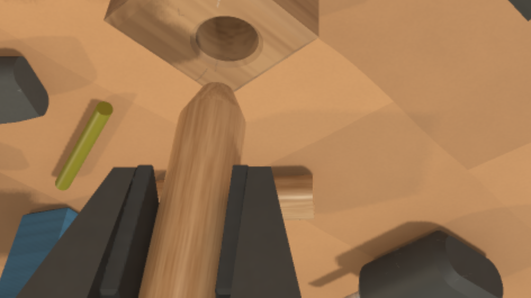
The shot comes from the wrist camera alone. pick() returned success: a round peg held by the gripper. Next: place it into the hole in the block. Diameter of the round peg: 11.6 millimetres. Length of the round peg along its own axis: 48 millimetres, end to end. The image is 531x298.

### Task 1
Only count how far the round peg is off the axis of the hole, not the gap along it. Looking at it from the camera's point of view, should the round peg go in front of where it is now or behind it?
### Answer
front
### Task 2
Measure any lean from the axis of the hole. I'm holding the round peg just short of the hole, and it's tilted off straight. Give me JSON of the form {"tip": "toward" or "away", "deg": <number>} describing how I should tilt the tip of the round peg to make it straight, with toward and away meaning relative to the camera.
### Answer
{"tip": "toward", "deg": 4}
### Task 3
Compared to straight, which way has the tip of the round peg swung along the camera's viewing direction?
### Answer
Away from the camera
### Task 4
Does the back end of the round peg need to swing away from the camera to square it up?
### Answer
Yes
